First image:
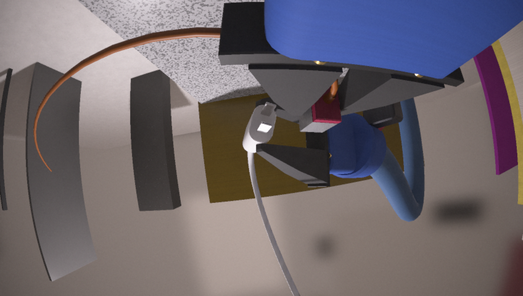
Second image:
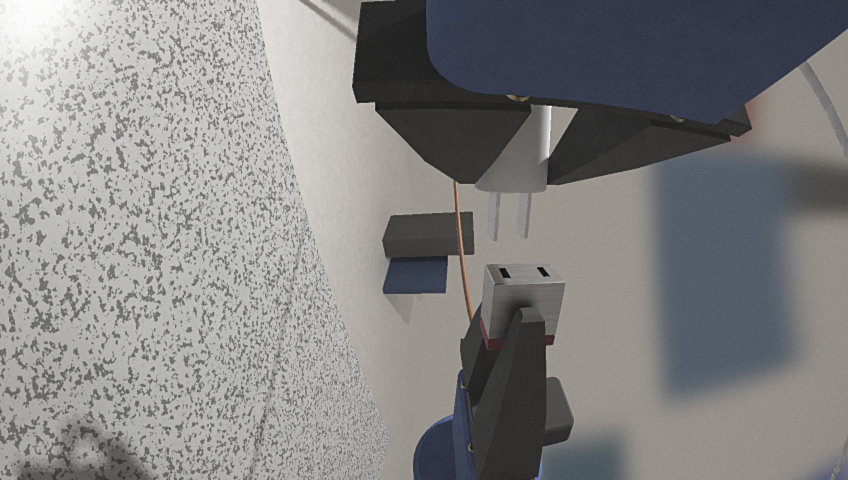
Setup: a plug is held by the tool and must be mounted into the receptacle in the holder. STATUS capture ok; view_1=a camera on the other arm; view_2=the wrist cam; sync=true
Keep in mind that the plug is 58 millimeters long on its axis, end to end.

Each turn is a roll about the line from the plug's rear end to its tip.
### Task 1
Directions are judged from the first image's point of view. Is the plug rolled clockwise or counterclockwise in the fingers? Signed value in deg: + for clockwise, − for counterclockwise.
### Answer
13
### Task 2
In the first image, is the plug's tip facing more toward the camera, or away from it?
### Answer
toward
